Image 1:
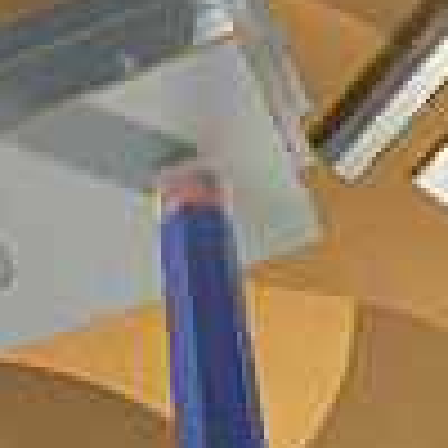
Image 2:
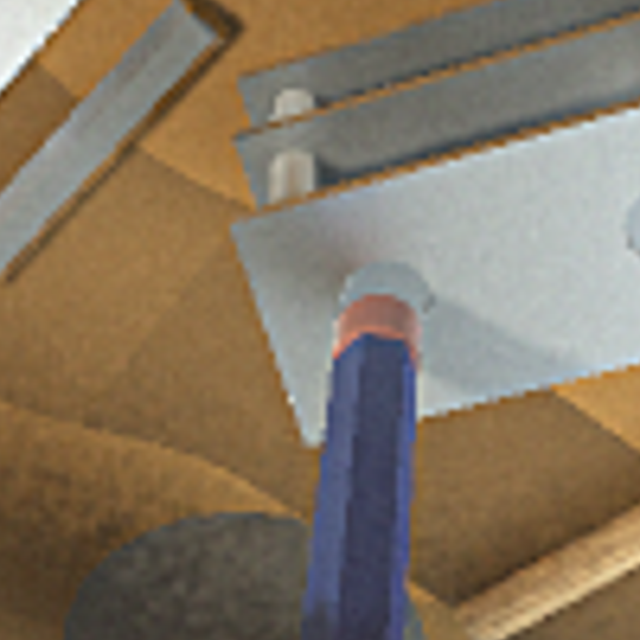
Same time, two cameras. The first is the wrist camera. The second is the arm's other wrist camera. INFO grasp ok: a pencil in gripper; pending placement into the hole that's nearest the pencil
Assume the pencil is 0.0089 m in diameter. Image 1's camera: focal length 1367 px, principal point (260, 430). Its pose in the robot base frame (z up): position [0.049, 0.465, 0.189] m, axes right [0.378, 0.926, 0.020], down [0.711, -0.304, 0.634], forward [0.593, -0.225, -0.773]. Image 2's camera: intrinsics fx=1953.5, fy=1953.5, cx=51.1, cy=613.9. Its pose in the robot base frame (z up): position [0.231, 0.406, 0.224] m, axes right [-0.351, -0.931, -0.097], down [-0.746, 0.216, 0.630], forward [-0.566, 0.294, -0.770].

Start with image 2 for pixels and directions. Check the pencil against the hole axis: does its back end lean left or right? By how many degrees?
4° left
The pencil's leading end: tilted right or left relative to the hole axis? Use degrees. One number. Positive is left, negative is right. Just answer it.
-4
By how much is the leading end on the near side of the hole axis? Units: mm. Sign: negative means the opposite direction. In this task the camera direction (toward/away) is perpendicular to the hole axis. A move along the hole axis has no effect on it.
-0.7
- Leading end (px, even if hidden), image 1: (193, 195)
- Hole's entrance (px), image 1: (188, 185)
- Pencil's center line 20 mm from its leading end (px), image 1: (203, 286)
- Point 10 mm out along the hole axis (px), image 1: (186, 227)
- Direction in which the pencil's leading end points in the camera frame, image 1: [-0.09, -0.64, 0.77]
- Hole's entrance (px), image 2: (385, 300)
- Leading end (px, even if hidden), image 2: (378, 326)
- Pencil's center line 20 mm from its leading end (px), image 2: (370, 429)
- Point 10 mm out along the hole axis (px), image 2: (388, 349)
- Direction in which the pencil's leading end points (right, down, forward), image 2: [0.17, -0.62, 0.77]
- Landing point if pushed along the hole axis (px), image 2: (377, 307)
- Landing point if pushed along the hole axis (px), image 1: (193, 179)
